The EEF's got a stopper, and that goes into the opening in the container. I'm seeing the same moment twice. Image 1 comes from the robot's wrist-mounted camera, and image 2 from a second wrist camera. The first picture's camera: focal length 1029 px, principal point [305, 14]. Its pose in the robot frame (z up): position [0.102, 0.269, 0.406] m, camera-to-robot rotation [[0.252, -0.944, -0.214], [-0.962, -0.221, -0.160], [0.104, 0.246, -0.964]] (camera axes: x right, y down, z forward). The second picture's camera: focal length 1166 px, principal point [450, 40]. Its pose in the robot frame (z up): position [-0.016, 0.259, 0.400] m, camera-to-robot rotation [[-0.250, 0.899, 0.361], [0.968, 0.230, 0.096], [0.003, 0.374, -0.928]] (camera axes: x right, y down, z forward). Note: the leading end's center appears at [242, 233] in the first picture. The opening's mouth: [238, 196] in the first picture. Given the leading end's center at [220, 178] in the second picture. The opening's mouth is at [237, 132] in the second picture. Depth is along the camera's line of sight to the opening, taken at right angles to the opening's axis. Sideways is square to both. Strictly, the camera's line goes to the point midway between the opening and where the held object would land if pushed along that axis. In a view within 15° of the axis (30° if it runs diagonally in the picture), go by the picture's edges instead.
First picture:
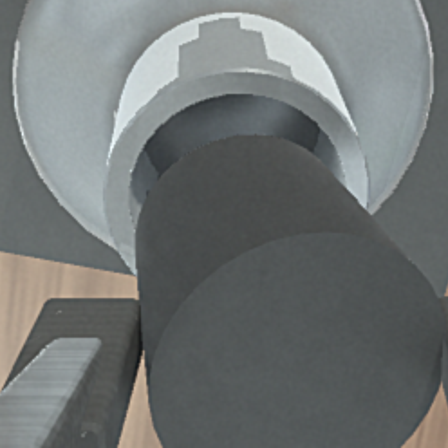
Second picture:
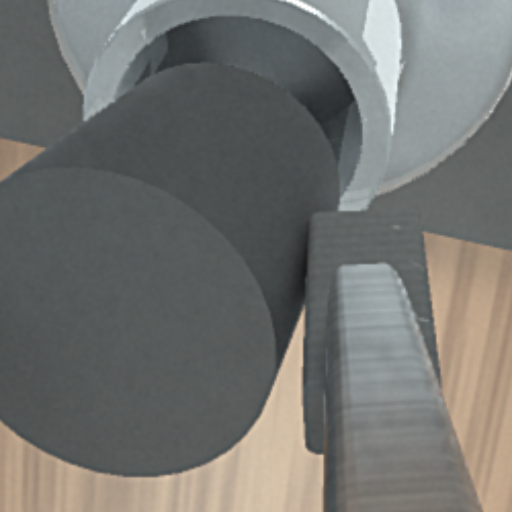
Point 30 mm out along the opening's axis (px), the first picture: [250, 316]
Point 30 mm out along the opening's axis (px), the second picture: [182, 280]
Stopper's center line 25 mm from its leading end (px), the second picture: [120, 307]
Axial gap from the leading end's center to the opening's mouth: 10.9 mm
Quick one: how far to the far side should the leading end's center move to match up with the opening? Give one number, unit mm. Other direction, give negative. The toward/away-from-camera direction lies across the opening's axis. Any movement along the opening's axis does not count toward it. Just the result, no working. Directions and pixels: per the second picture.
0.0
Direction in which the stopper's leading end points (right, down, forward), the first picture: [-0.27, -0.27, 0.92]
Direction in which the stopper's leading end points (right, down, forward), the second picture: [0.16, -0.33, 0.93]
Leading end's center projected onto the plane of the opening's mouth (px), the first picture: [238, 196]
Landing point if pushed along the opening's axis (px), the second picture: [237, 132]
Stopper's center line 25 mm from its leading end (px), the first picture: [294, 352]
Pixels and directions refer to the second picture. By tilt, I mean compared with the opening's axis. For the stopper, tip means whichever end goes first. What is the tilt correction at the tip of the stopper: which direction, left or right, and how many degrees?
Left, 10°
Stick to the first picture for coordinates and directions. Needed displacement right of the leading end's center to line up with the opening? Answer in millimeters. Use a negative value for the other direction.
0.0
